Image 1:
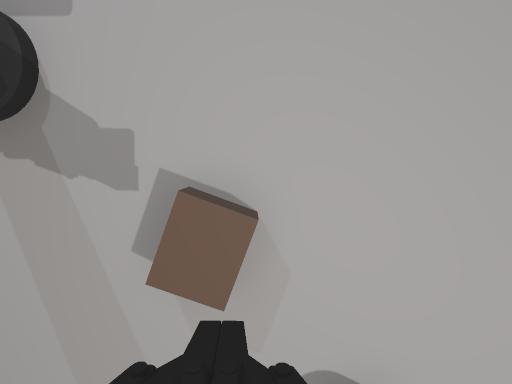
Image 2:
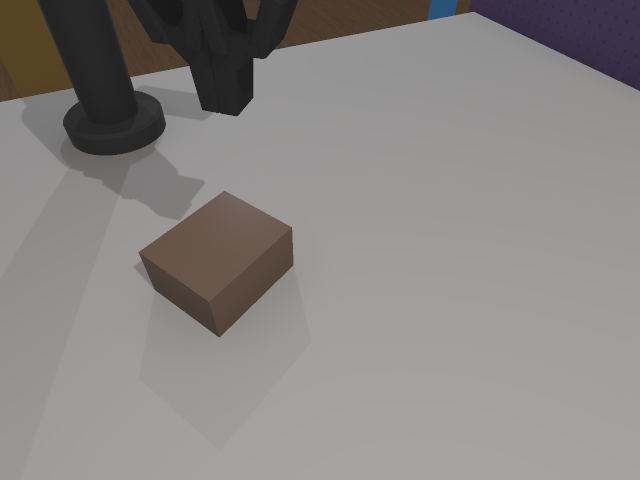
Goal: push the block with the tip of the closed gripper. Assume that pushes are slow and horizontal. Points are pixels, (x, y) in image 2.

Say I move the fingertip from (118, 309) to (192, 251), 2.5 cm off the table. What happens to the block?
It slides, and turns clockwise by about 15° (seen from above).
